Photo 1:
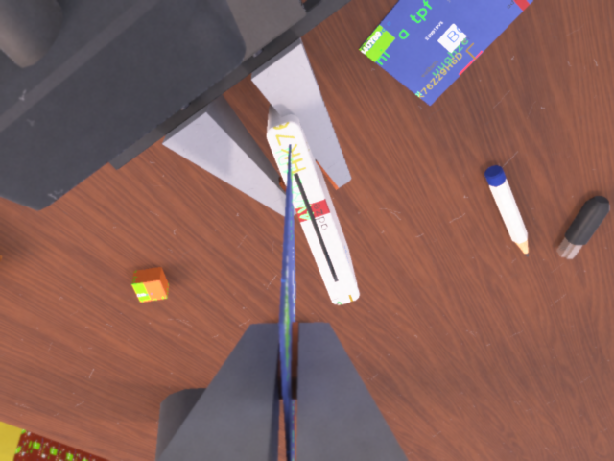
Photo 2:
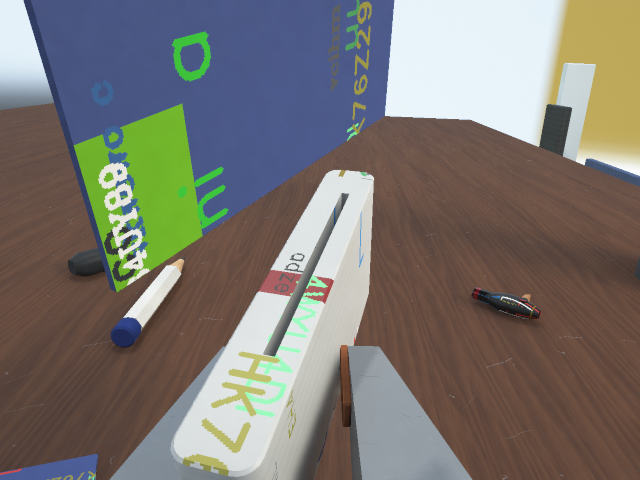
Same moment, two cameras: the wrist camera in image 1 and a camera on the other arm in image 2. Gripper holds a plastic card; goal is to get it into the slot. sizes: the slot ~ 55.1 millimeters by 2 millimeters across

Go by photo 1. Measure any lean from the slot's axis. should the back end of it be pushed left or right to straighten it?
right

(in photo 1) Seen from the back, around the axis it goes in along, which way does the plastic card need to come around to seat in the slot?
Counterclockwise

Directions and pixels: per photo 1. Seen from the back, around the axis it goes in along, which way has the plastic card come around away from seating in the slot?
Clockwise

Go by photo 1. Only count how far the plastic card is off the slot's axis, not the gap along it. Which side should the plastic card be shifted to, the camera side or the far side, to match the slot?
The far side, 21.9 mm.

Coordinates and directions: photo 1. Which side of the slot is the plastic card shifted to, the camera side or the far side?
The camera side, 21.9 mm.

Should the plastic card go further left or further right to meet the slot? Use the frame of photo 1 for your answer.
right
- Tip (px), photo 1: [292, 219]
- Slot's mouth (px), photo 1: [317, 231]
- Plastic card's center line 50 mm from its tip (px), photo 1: [290, 313]
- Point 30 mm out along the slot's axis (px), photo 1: [323, 271]
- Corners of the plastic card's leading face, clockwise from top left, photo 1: [288, 148], [291, 147], [295, 281], [293, 281]
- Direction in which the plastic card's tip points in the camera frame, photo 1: [-0.02, -0.49, 0.87]
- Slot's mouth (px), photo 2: [315, 256]
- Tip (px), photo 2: [286, 179]
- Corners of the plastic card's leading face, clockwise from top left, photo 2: [123, 282], [376, 118], [380, 119], [129, 286]
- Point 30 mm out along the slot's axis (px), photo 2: [311, 110]
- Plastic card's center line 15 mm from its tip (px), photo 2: [282, 60]
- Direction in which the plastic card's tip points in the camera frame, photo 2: [-0.01, 0.82, 0.57]
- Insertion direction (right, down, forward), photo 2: [0.02, 0.83, 0.55]
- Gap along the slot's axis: 29.0 mm
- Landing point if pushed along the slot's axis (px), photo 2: [297, 340]
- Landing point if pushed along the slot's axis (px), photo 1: [290, 185]
